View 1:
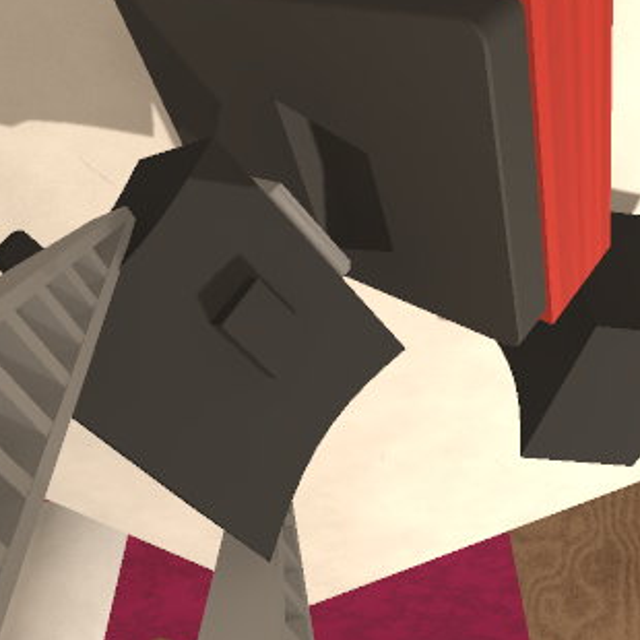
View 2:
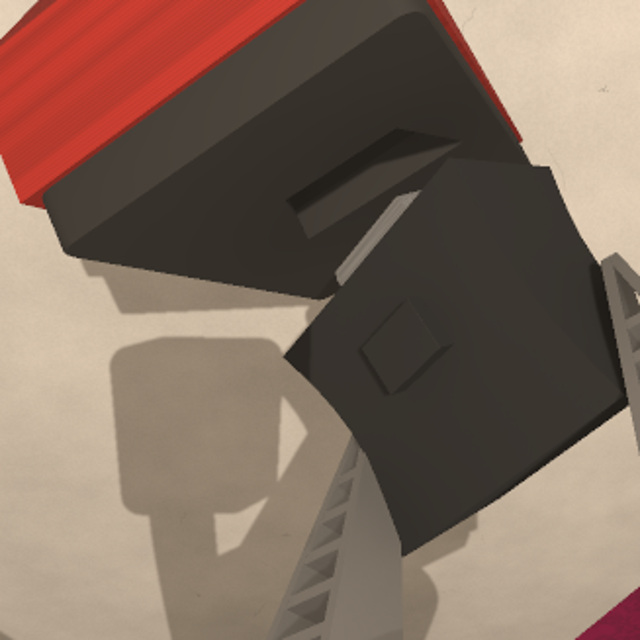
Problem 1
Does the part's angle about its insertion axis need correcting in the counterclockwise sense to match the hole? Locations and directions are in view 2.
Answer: No.

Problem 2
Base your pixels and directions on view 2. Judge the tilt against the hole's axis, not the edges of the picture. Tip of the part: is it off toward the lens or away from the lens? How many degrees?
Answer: Away from the lens, 6°

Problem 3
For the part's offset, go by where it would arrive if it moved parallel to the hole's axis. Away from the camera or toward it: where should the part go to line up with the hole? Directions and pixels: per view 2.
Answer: Toward it

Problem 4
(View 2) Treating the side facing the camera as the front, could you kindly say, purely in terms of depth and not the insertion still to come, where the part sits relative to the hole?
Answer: Behind it

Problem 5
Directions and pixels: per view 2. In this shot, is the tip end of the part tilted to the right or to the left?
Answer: It's tilted to the left.

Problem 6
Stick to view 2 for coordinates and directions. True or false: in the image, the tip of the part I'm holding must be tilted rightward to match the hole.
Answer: True

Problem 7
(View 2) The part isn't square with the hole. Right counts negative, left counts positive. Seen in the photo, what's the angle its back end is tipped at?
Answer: -7°

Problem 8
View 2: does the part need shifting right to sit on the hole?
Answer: no

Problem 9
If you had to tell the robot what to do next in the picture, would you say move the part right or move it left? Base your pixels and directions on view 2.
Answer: I'd say move it left.
